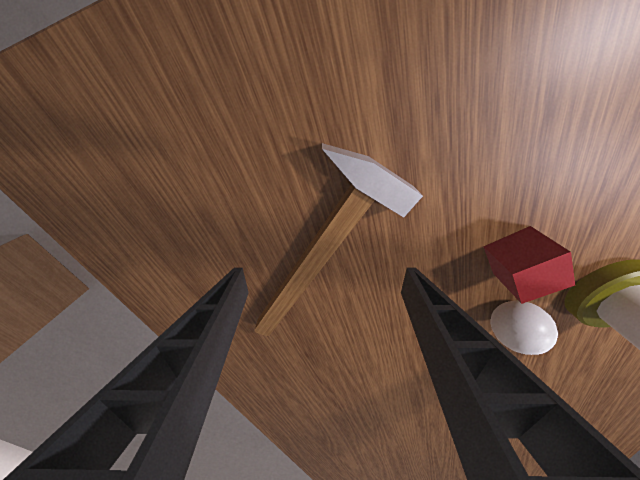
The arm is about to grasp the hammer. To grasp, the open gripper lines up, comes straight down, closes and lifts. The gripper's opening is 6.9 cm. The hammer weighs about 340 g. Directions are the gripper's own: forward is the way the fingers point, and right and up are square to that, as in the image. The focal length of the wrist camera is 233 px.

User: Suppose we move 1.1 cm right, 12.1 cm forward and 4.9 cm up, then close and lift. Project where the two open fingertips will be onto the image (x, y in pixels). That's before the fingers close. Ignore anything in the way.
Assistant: (293, 124) and (383, 123)

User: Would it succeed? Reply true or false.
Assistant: false

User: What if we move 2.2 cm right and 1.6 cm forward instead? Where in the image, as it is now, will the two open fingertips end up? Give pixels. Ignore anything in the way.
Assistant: (298, 258) and (439, 258)

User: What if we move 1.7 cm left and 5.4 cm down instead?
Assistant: (233, 352) and (355, 353)

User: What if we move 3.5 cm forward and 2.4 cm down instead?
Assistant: (268, 270) and (379, 270)

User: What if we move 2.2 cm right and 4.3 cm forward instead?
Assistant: (303, 231) and (420, 230)
